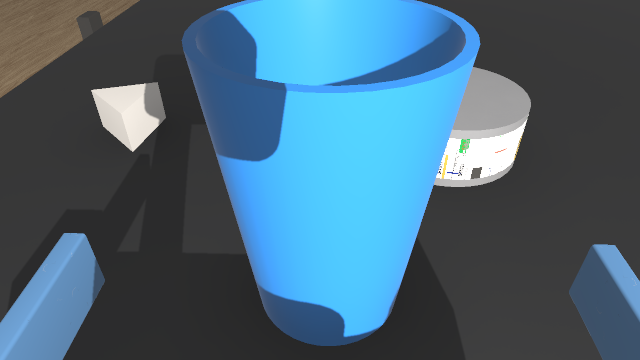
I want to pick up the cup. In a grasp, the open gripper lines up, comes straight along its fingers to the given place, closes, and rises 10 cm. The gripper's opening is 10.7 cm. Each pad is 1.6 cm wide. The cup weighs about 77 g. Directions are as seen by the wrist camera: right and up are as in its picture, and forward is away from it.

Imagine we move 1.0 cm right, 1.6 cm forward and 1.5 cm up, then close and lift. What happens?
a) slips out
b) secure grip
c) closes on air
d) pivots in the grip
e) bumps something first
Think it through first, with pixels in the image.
Open fingertips: [165, 186] and [579, 194]
Their height above the table: 7.6 cm
Way in: clear.
The fingers overlap it by 0.5 cm from their tips.
They meet a corner or a slope.
That's too steep for friction to hold.
Answer: a
